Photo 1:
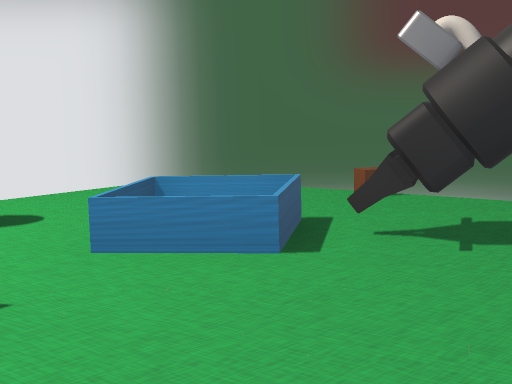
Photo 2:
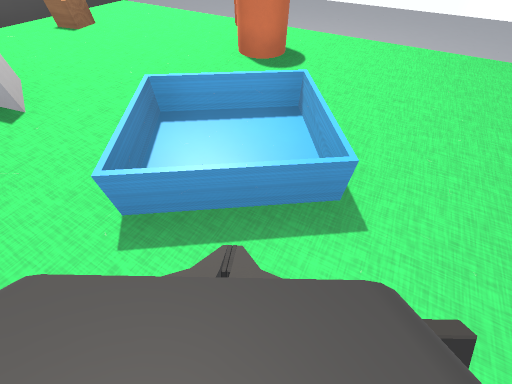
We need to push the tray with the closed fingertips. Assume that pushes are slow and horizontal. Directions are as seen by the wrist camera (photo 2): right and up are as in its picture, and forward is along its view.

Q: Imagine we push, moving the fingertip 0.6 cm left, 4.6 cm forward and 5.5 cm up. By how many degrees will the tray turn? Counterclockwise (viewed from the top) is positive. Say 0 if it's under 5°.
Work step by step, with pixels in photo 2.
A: The push goes from (232, 257) to (230, 157).
In photo 2, it goes mostly up.
The center of mass is at (231, 136). Projected to the push's height, it's at (230, 127).
The push's line passes through the center of mass.
Pushing up, through the center of mass, slides it with almost no turn.
Answer: 0
